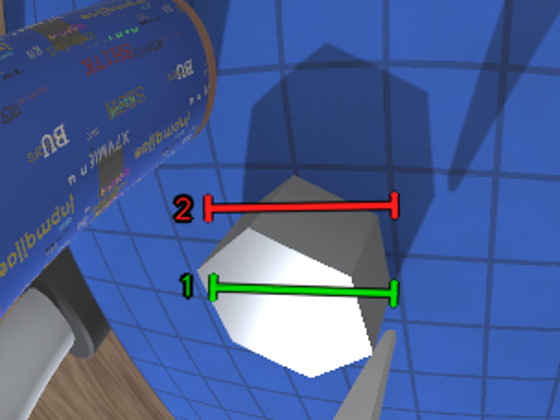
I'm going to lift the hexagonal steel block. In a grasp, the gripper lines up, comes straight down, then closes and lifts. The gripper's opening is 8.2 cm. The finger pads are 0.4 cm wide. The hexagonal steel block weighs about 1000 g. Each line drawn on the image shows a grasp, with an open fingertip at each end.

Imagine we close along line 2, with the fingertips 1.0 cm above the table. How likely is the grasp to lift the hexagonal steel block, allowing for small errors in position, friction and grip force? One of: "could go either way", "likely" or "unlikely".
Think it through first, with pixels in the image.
Open fingertips: [208, 208] and [394, 205]
Way in: clear.
The fingers overlap it by 2.7 cm from their tips.
They meet a corner or a slope.
That's too steep for friction to hold.
Answer: unlikely
